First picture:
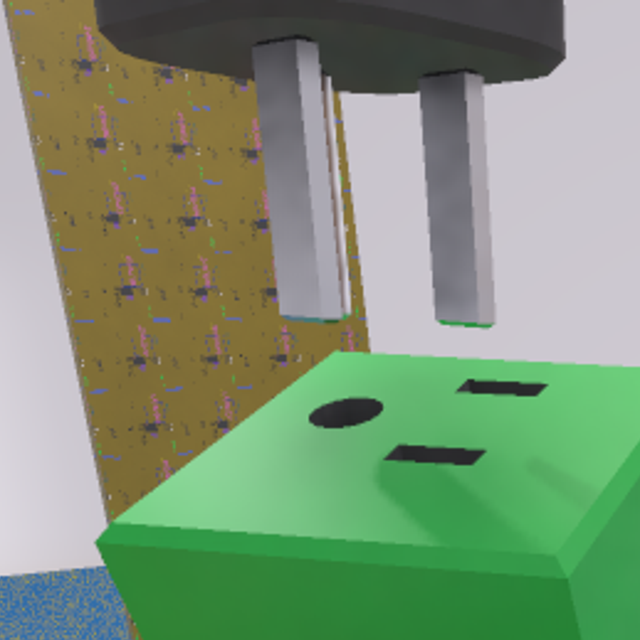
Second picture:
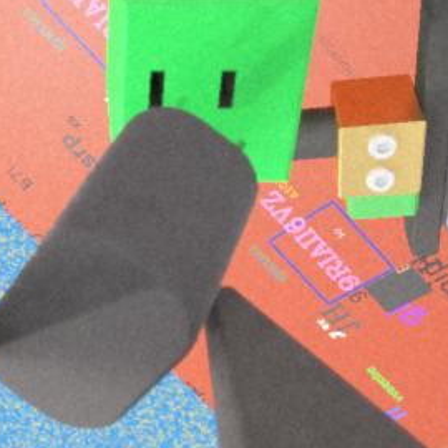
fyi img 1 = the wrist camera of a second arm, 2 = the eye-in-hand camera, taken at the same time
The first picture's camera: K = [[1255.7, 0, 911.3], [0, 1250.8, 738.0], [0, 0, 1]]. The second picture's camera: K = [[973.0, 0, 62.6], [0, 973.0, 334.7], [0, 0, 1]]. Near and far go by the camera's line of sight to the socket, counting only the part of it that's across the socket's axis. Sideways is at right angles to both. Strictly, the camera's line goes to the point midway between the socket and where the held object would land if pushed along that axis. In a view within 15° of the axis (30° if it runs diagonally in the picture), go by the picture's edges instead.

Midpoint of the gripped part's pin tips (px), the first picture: [357, 321]
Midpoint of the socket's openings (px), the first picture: [411, 416]
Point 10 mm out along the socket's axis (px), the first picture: [377, 296]
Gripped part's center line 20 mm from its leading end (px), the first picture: [333, 40]
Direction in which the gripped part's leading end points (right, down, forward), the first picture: [-0.05, 0.95, 0.32]
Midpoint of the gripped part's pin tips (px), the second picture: [188, 149]
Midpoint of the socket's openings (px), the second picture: [189, 115]
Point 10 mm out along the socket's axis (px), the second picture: [195, 142]
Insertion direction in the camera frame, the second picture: [0.00, -0.65, 0.76]
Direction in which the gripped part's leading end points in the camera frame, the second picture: [0.36, -0.61, 0.71]
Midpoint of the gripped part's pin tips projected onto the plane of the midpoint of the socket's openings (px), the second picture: [184, 128]
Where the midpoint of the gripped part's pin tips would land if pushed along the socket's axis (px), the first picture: [385, 411]

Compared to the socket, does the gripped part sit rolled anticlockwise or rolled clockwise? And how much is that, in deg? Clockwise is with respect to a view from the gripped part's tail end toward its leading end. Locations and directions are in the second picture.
Clockwise, 30°

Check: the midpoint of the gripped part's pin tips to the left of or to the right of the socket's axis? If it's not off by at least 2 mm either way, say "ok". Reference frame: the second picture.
ok

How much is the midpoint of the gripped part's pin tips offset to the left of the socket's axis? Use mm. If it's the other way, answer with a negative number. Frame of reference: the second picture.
1.3

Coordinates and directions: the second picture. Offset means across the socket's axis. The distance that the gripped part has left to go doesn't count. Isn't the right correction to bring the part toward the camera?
Yes

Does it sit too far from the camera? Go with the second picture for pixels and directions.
Yes.

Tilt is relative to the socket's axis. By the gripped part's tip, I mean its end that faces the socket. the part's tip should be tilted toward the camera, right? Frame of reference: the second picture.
yes

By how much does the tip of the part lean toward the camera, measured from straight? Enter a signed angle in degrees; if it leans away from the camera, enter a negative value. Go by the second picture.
-6°

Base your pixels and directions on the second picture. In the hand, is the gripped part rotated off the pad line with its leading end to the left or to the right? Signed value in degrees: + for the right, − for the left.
21

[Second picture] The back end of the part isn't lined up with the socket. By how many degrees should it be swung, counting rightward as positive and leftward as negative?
+20°

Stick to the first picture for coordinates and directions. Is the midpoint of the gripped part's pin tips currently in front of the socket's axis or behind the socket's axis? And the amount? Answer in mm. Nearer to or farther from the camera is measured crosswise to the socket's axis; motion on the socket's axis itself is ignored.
Behind, 2.1 mm
